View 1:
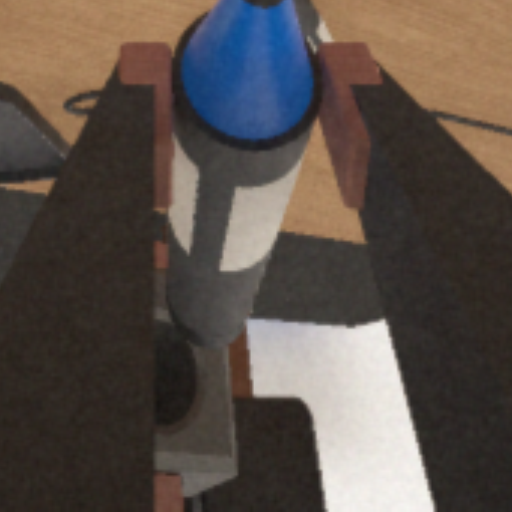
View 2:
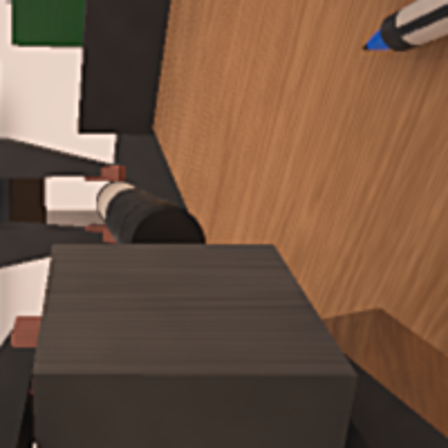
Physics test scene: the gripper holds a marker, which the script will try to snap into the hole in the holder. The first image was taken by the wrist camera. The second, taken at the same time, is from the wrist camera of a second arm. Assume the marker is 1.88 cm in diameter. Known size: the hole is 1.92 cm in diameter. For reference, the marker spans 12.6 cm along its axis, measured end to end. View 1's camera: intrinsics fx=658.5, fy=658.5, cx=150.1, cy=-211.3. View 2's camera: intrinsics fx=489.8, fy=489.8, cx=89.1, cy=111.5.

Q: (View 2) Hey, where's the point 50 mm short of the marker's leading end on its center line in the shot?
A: [134, 218]
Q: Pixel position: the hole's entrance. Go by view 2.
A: [145, 326]
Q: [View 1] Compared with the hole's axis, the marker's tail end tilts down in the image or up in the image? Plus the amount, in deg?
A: Down, 4 degrees
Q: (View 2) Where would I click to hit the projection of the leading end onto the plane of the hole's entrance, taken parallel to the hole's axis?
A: [185, 319]
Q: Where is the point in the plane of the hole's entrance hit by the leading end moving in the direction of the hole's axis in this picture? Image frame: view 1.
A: [167, 329]
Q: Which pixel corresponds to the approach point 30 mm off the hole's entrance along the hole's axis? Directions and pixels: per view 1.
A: [216, 327]
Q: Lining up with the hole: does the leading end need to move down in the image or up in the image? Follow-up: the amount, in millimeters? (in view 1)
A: Down, 7 mm
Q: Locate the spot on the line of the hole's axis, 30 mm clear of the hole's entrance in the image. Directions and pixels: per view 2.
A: [133, 238]
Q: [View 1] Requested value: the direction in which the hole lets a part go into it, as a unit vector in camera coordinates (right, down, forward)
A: [-0.36, 0.76, 0.54]
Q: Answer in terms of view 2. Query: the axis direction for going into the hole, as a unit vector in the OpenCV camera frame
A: [-0.01, 0.29, -0.96]
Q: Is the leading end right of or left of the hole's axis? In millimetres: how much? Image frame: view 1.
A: Right, 1 mm
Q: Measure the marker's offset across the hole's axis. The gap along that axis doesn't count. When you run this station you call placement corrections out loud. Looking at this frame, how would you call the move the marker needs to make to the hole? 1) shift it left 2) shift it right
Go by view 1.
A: 1
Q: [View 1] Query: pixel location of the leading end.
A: [207, 296]
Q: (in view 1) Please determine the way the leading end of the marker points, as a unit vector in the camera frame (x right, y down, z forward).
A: [0.01, 0.77, 0.64]
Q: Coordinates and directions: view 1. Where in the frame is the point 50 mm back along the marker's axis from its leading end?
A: [221, 216]
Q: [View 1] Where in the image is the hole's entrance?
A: [162, 368]
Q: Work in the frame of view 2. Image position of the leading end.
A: [167, 246]
